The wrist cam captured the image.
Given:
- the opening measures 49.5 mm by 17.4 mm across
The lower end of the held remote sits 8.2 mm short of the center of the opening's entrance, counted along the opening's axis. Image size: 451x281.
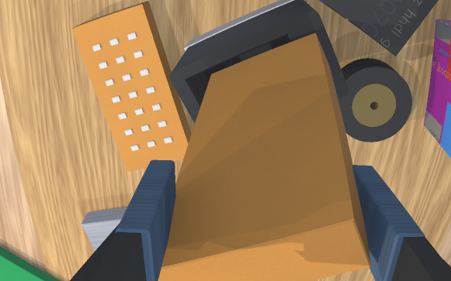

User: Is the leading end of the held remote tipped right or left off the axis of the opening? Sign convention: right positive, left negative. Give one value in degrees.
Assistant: 3

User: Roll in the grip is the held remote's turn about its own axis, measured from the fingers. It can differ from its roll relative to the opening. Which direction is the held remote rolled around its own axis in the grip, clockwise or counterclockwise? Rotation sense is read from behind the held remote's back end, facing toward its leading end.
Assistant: counterclockwise

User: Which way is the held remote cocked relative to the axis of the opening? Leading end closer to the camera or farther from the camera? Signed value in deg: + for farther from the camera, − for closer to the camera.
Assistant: -8

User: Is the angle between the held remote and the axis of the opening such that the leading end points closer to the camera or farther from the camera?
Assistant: closer

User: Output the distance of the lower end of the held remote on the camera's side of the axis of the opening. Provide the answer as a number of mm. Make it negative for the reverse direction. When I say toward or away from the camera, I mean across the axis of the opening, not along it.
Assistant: 4.8

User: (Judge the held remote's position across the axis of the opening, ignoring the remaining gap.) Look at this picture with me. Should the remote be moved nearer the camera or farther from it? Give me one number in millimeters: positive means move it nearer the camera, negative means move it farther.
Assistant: -4.8 mm
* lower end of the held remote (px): (269, 68)
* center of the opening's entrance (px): (244, 74)
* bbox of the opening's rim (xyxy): [187, 35, 303, 111]
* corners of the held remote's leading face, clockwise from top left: (211, 73), (315, 32), (329, 65), (228, 102)
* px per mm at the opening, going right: 2.2
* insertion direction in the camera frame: [0.07, -0.56, 0.83]
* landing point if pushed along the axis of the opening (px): (269, 63)
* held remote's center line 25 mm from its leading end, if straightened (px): (272, 87)
